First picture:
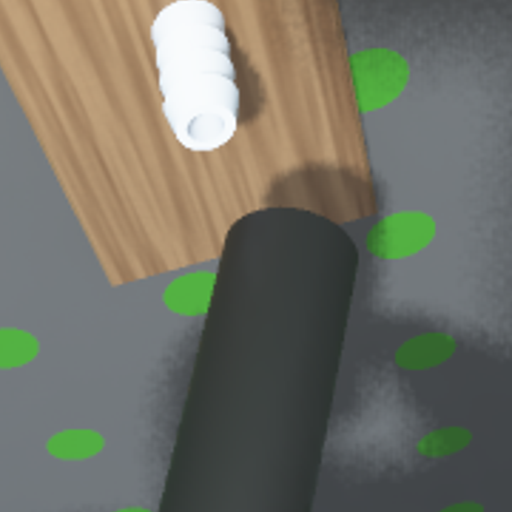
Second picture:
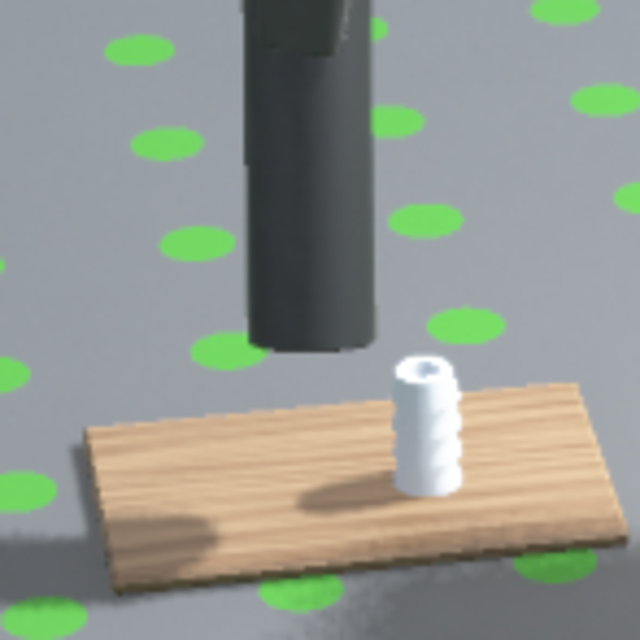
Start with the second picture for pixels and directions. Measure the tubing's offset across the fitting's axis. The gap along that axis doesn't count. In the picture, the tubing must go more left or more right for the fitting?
More right
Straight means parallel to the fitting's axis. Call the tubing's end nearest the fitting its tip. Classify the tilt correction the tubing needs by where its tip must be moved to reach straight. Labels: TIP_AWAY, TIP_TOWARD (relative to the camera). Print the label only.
TIP_AWAY
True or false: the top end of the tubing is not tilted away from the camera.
False
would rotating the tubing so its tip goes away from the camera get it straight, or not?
yes
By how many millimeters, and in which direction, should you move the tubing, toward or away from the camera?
6 mm away from the camera
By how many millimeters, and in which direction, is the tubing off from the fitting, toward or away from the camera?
6 mm toward the camera
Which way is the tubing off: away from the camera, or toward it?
toward
